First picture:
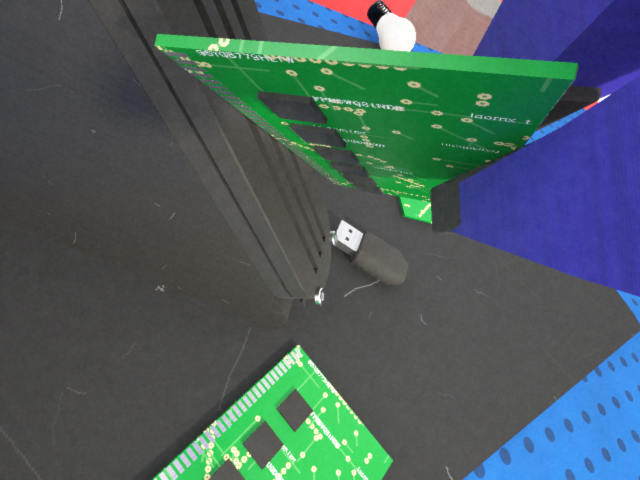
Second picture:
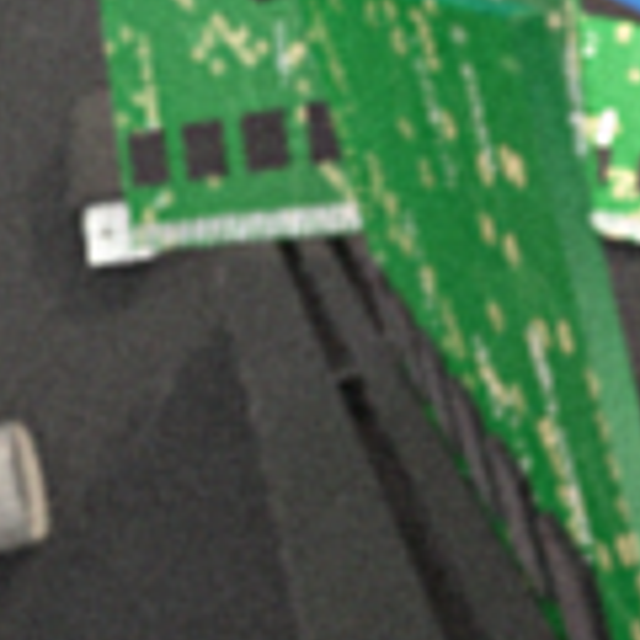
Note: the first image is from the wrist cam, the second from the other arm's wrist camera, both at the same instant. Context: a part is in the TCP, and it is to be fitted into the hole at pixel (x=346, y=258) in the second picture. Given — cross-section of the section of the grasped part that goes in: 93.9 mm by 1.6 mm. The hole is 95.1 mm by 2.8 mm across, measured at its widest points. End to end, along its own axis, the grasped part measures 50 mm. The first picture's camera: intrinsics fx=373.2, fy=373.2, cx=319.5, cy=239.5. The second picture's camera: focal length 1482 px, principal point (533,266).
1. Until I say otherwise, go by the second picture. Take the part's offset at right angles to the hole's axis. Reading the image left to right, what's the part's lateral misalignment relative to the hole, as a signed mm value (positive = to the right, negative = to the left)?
-0.7 mm
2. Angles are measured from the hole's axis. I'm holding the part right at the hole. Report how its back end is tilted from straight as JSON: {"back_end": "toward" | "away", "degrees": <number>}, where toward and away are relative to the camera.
{"back_end": "away", "degrees": 11}
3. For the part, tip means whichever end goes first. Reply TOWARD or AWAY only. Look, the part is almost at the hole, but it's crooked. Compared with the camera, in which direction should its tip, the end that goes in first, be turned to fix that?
AWAY
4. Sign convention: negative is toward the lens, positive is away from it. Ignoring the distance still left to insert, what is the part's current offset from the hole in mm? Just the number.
4.6
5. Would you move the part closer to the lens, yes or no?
Yes
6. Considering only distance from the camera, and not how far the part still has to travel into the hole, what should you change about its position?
Move it closer to the camera
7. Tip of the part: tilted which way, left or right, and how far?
9° to the left
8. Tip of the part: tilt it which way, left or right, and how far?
9° to the right
